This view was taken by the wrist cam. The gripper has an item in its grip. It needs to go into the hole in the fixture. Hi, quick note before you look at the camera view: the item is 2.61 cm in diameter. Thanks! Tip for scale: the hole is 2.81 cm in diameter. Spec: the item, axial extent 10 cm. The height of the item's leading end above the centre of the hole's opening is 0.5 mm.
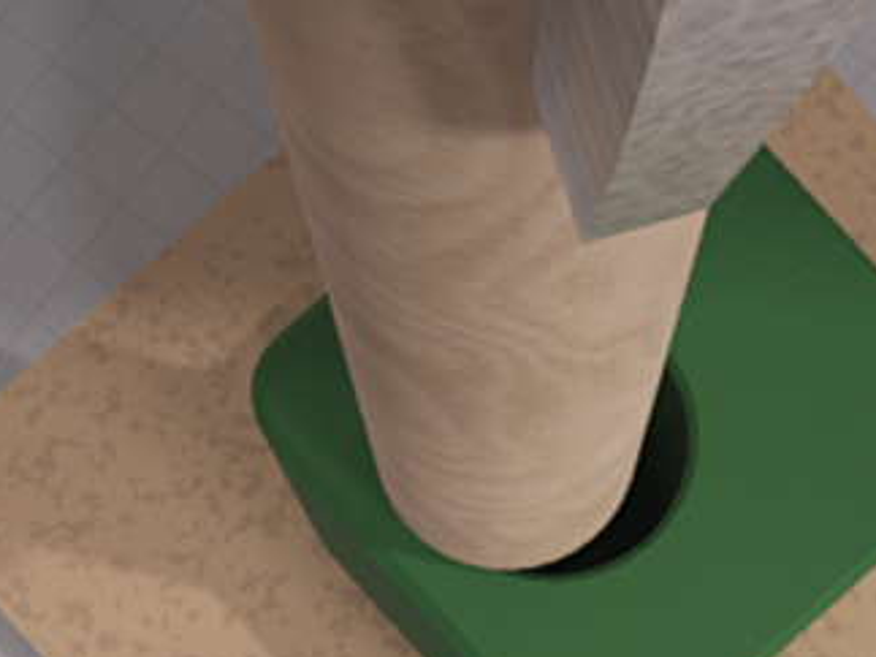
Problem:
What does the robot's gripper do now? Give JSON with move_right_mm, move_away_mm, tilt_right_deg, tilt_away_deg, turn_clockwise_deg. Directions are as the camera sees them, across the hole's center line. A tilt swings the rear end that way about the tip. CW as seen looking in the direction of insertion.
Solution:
{"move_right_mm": 4.7, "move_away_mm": 1.7, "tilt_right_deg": 1, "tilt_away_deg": -2, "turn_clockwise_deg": 0}
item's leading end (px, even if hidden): [505, 447]
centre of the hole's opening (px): [552, 436]
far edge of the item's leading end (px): [514, 341]
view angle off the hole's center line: 17.7°
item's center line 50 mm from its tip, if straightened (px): [512, 212]
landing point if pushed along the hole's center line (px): [505, 448]
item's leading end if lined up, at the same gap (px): [552, 434]
